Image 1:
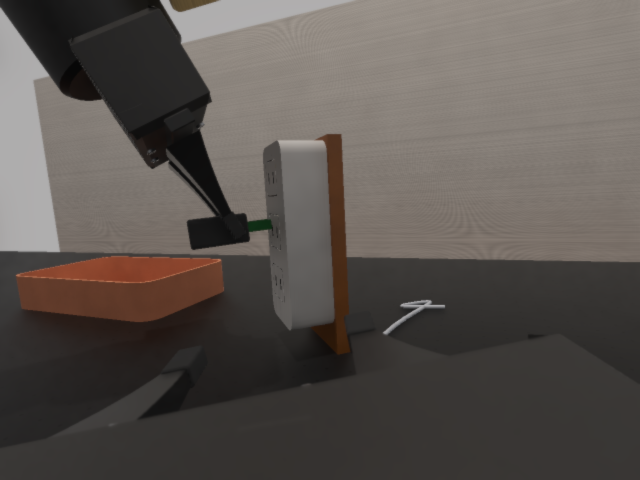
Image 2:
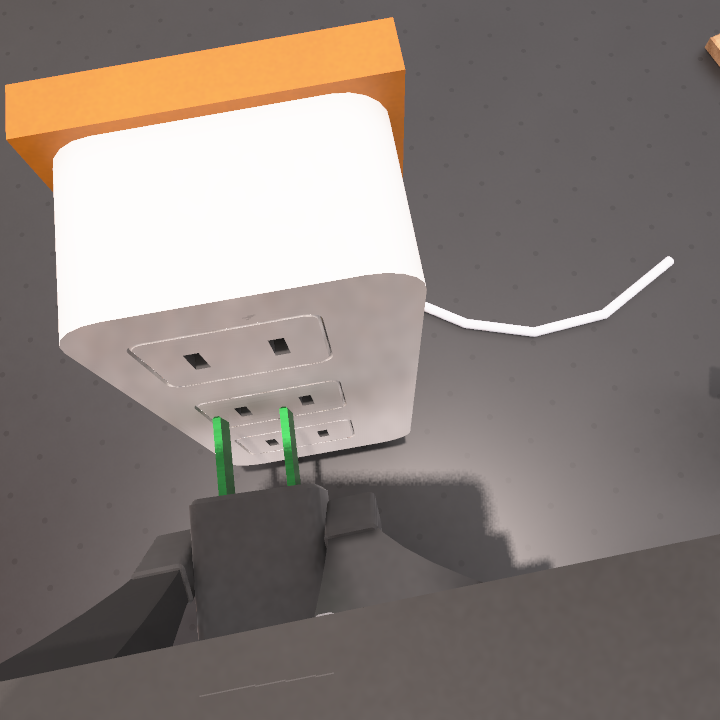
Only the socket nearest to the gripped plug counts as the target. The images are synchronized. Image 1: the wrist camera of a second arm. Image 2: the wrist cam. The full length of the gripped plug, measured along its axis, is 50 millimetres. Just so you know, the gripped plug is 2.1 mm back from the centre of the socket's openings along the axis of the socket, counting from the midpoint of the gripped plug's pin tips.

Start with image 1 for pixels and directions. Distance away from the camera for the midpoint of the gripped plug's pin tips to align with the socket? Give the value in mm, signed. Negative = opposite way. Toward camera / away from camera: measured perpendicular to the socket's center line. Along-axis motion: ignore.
-3
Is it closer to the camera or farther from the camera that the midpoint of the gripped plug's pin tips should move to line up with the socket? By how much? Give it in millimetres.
Closer, 3 mm
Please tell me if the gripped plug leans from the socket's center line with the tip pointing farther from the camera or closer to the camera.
Closer
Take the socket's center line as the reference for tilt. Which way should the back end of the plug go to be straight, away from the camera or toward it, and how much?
Toward the camera, 2 degrees.
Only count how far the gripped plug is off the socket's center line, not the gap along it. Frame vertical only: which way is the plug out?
Toward the top
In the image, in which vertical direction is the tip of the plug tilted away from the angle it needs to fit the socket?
Up
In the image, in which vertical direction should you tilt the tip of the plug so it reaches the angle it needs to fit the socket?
Down
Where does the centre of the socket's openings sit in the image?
[274, 231]
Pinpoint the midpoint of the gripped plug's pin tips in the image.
[269, 223]
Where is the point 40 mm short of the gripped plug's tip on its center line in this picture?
[205, 232]
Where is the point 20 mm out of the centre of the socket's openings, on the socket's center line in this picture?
[243, 234]
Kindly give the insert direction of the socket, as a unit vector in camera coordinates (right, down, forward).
[0.93, -0.10, 0.34]
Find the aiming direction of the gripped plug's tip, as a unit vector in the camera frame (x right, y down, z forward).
[0.94, -0.15, 0.30]
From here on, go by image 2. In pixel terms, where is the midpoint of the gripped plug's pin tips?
[253, 413]
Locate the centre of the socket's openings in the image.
[275, 406]
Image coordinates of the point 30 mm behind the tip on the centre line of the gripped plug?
[269, 576]
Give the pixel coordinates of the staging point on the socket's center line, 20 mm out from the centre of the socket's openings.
[289, 506]
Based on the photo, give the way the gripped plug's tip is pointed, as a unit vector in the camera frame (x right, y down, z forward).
[-0.13, -0.96, 0.25]
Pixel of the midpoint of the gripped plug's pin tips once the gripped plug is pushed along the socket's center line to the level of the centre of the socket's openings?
[252, 403]
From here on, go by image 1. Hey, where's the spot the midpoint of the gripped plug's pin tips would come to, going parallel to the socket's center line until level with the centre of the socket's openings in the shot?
[272, 223]
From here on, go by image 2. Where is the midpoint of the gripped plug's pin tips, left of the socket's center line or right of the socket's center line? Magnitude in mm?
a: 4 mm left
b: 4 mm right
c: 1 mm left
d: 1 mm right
a
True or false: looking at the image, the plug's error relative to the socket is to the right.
False
